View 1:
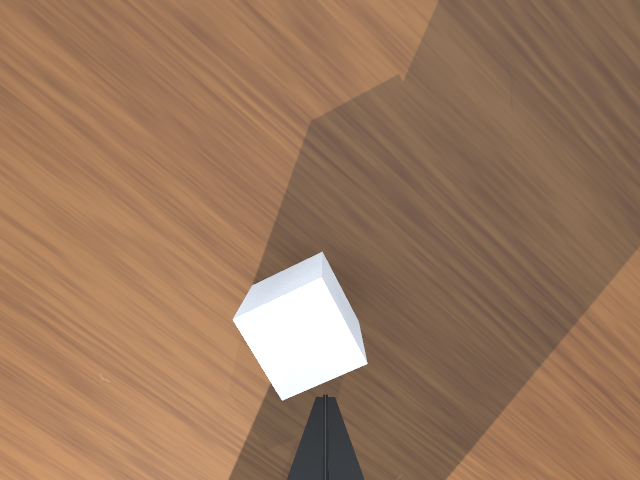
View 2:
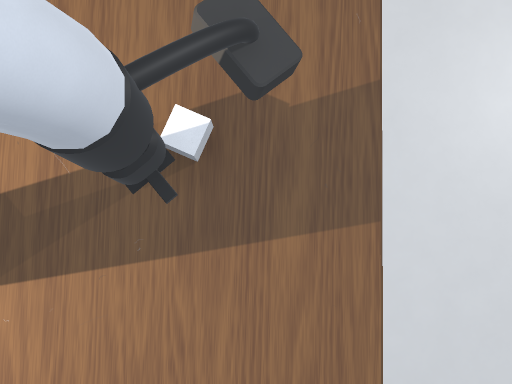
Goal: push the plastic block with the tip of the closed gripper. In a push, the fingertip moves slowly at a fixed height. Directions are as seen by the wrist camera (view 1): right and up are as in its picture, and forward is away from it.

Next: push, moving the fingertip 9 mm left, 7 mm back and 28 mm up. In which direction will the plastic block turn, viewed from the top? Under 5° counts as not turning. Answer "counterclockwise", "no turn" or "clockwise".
clockwise

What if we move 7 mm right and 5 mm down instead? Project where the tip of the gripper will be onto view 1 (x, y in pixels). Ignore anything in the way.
[344, 420]

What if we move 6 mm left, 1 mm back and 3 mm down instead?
[308, 416]

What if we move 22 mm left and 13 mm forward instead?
[270, 391]
